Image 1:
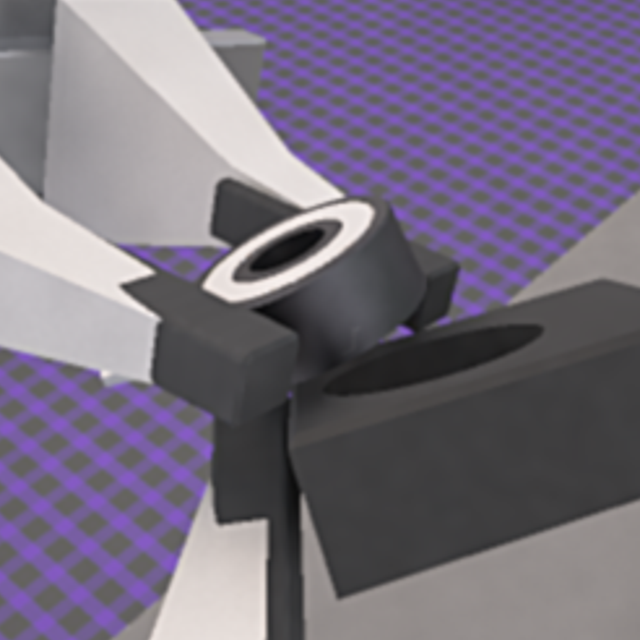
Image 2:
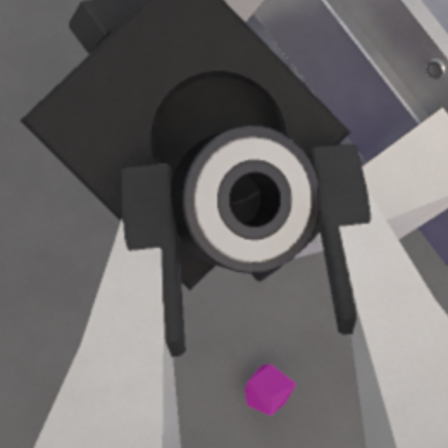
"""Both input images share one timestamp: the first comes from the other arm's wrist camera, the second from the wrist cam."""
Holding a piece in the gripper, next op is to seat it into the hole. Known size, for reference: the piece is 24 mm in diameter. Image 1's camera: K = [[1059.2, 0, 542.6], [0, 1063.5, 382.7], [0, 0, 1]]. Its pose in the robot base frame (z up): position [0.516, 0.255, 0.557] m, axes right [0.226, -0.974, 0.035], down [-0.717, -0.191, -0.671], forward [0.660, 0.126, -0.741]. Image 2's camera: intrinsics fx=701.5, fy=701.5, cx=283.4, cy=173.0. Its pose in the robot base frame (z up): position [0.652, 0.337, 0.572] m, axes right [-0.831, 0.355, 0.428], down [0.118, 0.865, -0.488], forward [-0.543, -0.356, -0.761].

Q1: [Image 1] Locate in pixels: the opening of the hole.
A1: (434, 357)

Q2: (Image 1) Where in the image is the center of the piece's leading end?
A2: (328, 323)

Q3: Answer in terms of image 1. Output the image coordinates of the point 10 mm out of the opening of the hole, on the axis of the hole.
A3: (408, 268)

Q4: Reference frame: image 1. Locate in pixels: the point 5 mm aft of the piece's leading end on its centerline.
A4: (306, 285)

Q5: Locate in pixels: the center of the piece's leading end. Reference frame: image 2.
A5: (236, 199)

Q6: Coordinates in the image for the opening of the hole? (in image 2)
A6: (219, 138)

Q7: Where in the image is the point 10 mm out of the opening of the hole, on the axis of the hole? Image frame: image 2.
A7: (218, 136)

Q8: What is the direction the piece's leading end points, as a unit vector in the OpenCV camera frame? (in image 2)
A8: [-0.39, 0.03, 0.92]

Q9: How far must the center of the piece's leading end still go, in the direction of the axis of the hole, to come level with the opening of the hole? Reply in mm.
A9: 6.1 mm

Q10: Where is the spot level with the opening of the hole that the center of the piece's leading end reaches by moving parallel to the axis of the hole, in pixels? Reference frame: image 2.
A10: (235, 197)

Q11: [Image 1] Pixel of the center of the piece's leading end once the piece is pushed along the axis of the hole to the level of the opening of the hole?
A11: (344, 375)

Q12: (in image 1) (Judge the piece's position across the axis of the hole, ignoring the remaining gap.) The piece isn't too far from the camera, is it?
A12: Yes, it is.

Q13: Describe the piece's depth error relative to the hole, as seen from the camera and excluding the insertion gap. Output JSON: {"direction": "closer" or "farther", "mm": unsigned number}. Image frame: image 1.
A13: {"direction": "farther", "mm": 5.0}

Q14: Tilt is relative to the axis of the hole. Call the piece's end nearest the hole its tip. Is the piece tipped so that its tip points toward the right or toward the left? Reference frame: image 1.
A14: Its tip points toward the right.

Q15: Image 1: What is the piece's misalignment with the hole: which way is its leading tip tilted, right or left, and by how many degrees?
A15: Right, 11 degrees

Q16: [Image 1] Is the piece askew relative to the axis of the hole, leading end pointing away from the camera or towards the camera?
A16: away

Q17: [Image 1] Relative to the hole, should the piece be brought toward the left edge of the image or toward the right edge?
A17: It should be brought toward the right edge.

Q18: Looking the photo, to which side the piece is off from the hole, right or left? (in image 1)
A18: Left

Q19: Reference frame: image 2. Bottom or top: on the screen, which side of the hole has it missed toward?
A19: bottom
